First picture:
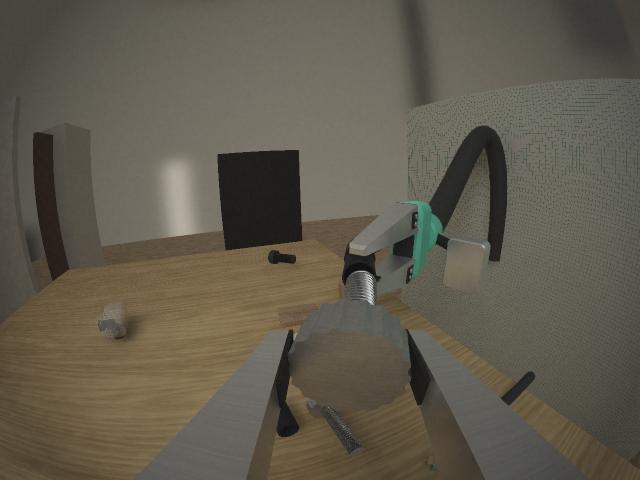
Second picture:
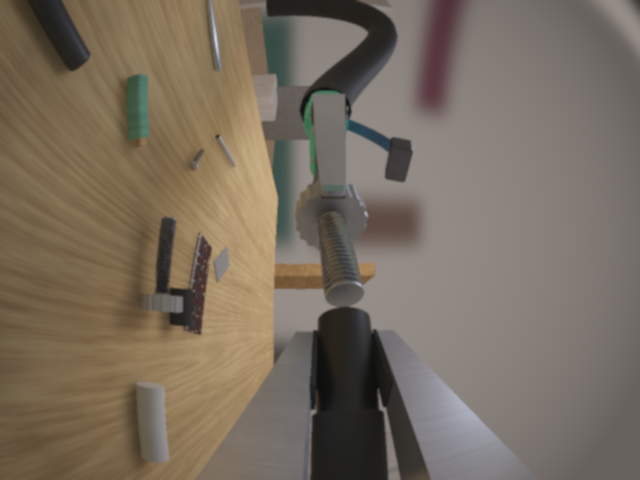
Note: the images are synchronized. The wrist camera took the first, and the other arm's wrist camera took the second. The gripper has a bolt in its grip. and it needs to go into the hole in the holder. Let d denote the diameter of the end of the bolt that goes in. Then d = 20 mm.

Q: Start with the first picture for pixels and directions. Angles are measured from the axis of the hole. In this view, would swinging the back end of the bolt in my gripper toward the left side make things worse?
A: Yes

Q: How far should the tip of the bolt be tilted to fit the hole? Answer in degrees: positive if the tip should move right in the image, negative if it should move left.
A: -3°

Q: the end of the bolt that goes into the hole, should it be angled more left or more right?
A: left

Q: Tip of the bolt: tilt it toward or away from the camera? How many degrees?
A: Away, 4°

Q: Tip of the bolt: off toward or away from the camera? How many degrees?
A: Toward, 4°

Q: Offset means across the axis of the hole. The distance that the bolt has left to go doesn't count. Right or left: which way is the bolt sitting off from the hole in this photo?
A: right

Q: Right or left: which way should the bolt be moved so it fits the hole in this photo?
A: left

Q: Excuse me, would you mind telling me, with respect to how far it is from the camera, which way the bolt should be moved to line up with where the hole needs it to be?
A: Farther from the camera

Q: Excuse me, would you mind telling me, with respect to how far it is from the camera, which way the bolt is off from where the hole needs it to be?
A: Too near the camera
